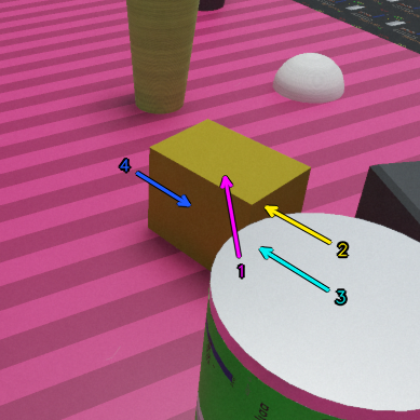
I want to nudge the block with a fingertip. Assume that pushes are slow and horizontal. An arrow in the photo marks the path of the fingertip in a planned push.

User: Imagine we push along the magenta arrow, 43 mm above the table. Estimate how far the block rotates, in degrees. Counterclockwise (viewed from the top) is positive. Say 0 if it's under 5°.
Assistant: 29
